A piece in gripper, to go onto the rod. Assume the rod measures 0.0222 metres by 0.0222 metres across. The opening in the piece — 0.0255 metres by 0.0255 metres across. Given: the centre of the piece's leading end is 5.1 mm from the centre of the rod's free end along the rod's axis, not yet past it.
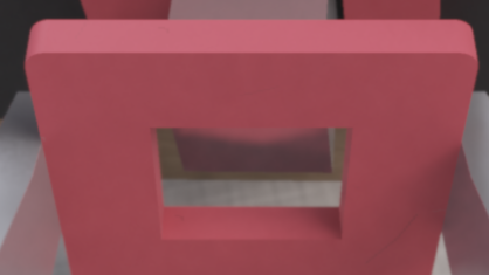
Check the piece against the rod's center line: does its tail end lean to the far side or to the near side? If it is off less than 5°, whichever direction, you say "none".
none

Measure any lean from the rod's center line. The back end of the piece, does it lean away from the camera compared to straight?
No

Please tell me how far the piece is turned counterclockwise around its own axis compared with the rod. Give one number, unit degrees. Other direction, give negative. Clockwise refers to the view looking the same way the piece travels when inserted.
-6

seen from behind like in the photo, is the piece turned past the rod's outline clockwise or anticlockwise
clockwise

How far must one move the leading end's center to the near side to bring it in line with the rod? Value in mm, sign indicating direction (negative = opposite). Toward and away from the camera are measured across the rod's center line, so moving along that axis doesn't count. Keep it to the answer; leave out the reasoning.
-1

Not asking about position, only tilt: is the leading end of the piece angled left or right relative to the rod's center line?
left

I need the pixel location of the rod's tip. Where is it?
[248, 128]

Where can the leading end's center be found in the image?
[251, 153]

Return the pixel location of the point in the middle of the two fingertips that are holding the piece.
[251, 150]

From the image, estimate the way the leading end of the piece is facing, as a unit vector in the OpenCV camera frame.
[0.00, -0.75, 0.66]

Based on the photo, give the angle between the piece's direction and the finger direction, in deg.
17°

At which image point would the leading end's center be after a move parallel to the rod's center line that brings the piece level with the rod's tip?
[254, 123]

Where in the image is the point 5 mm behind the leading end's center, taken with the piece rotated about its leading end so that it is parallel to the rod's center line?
[248, 184]

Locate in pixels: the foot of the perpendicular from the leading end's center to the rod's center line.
[245, 158]

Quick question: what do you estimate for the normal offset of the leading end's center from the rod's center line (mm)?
2 mm
